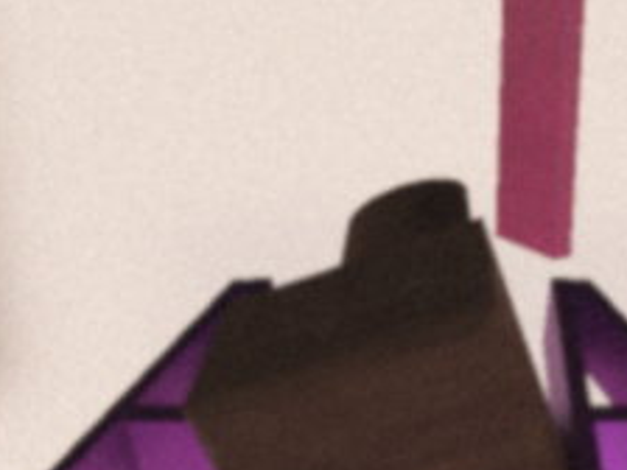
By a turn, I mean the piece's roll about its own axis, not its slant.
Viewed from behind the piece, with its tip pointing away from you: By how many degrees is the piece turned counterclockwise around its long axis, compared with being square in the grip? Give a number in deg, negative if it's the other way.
20

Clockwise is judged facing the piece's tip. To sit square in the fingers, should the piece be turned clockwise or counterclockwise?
Counterclockwise

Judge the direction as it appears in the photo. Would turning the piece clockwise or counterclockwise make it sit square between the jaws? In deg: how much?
20° clockwise
